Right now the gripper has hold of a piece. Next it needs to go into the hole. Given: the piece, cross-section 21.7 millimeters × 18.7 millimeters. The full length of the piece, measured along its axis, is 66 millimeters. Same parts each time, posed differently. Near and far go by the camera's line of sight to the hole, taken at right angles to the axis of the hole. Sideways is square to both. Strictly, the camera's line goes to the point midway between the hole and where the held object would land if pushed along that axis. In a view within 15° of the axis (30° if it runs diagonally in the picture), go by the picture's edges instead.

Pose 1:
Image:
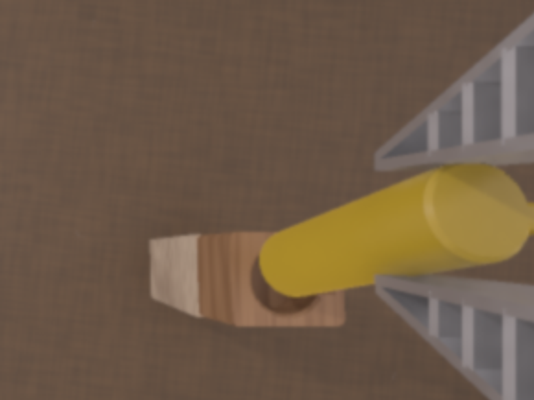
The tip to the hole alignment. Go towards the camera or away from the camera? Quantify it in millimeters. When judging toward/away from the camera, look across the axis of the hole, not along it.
away, 4 mm

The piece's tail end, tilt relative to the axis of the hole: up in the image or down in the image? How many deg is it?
up, 9 degrees

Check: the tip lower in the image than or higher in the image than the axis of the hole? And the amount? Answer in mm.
higher, 4 mm

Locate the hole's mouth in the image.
[287, 279]

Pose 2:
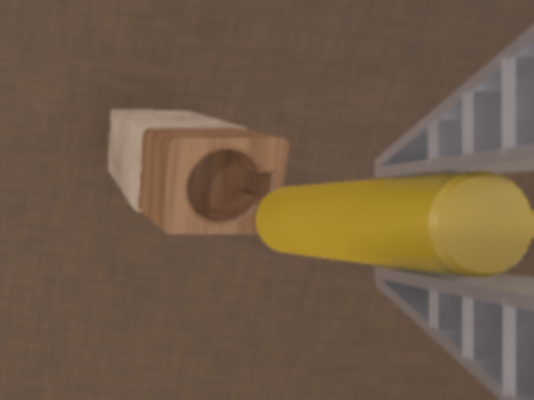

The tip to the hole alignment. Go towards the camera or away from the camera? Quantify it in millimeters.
towards, 19 mm

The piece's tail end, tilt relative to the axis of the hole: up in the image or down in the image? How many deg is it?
up, 12 degrees

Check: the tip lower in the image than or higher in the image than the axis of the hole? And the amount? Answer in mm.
lower, 1 mm

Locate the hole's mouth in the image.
[225, 186]

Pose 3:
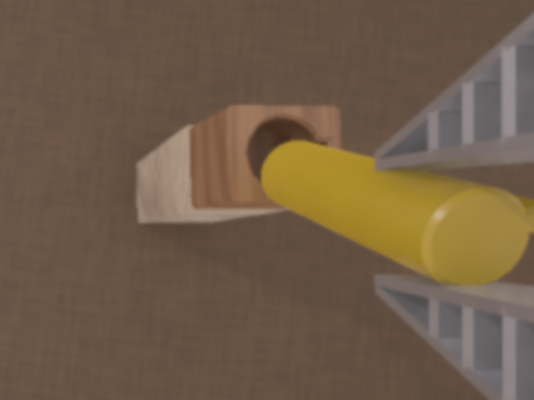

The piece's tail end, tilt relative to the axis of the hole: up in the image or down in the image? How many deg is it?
down, 16 degrees

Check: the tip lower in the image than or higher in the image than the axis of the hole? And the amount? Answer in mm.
lower, 6 mm

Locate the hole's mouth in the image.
[285, 153]

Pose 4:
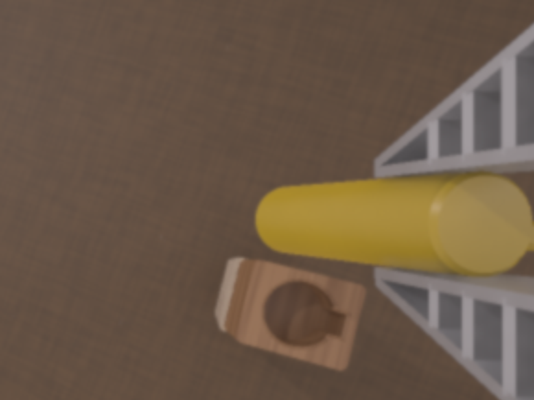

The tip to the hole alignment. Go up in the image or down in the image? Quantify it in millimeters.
down, 29 mm

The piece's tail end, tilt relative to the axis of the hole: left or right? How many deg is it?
right, 15 degrees

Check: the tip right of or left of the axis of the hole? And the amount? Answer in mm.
left, 10 mm

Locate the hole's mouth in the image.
[299, 314]

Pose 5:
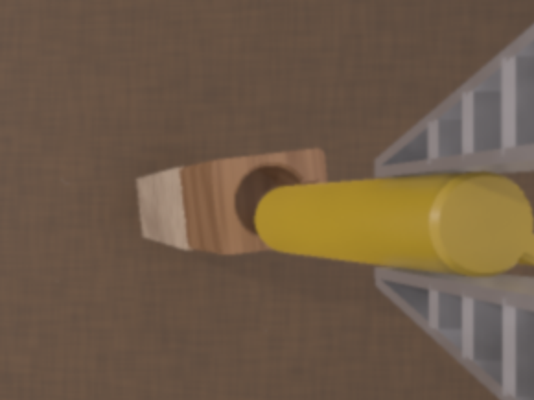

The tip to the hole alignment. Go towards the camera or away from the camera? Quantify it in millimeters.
towards, 1 mm

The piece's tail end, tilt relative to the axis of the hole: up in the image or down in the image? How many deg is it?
0 degrees

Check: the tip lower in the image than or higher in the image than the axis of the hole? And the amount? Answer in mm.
lower, 5 mm

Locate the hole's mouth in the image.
[272, 201]

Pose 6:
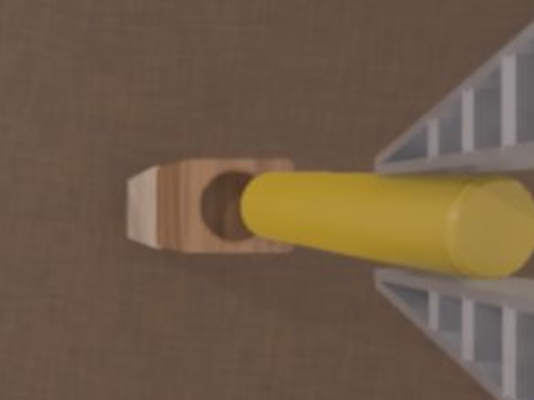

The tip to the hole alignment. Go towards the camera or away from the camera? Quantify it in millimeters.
towards, 6 mm

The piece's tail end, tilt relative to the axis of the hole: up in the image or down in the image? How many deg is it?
down, 5 degrees

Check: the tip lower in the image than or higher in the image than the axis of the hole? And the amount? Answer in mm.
0 mm

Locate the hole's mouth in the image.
[236, 206]

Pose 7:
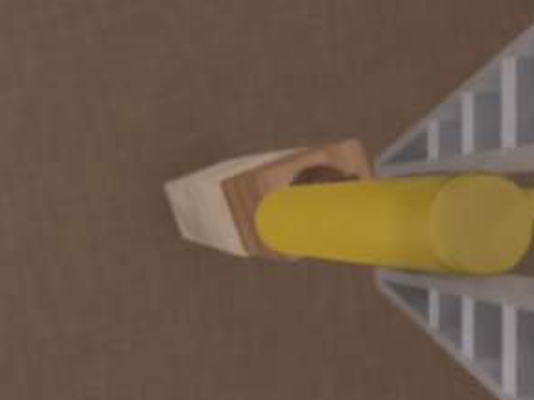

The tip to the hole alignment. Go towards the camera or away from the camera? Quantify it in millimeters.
away, 17 mm

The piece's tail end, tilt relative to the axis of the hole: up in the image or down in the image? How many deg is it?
0 degrees

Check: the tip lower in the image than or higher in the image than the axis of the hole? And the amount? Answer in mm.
lower, 6 mm

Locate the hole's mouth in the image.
[322, 199]
